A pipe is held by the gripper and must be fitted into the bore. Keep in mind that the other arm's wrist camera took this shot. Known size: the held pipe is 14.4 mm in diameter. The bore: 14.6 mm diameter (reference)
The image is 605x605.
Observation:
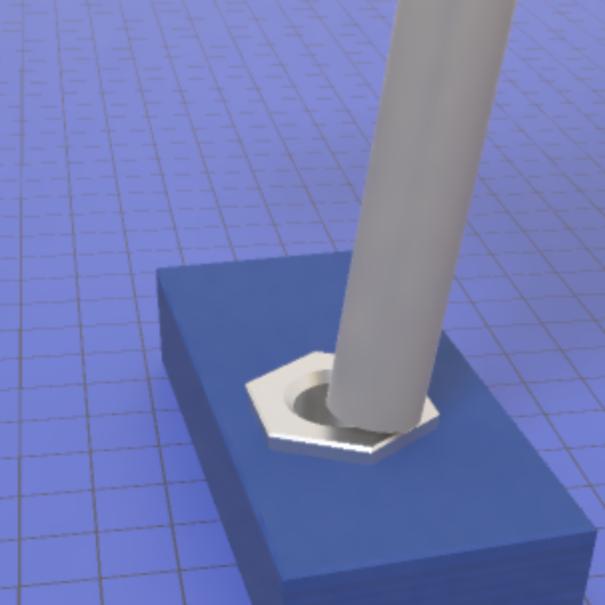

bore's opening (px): [341, 397]
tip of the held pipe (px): [373, 409]
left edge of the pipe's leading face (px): [326, 401]
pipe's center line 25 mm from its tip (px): [407, 246]
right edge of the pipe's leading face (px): [421, 417]
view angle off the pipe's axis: 64.7°
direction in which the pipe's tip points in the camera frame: [-0.17, 0.82, 0.55]
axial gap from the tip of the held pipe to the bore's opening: 1.3 mm
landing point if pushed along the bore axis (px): [373, 417]

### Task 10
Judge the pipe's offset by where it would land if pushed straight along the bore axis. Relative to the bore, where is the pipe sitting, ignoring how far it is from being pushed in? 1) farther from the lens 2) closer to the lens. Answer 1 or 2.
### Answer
2

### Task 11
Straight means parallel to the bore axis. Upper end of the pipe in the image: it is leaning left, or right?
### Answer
right

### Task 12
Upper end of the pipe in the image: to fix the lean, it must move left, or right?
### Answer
left

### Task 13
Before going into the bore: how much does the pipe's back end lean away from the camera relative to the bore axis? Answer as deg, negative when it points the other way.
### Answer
4.9

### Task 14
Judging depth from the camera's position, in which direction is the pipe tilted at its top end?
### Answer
Away from the camera's position
